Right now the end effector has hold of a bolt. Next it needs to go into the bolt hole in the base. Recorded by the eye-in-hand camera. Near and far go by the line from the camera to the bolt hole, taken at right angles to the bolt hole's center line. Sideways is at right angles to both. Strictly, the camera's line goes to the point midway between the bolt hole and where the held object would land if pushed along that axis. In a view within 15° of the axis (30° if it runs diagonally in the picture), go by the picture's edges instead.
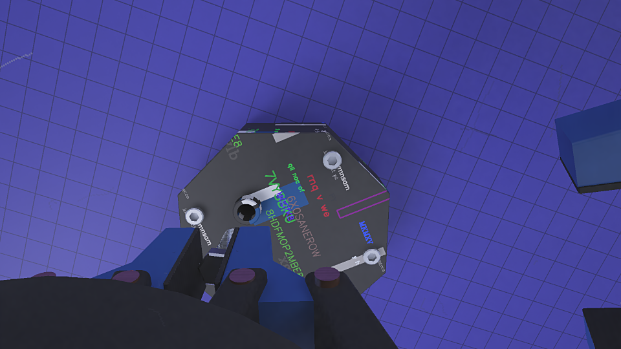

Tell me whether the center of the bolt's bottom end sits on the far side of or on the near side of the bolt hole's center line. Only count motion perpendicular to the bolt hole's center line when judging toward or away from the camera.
Far side
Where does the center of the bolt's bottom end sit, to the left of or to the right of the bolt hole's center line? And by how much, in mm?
Left, 1.4 mm
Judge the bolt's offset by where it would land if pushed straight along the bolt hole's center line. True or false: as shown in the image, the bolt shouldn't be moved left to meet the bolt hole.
True
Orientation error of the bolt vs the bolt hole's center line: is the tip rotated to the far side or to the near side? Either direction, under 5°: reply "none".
Far side
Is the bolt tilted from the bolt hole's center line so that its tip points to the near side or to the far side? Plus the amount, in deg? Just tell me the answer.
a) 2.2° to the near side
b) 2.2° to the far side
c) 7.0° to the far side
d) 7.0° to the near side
c
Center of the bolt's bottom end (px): (232, 236)
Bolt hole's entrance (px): (246, 212)
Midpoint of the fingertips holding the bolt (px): (220, 257)
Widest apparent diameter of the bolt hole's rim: 19 px
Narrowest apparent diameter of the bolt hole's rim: 17 px
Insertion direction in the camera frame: [-0.02, -0.26, 0.97]
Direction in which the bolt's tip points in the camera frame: [-0.05, -0.14, 0.99]
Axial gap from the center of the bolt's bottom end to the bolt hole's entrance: 15.8 mm
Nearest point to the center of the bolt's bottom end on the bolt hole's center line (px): (239, 230)
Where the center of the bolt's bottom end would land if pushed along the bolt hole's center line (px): (240, 217)
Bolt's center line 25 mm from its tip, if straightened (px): (215, 277)
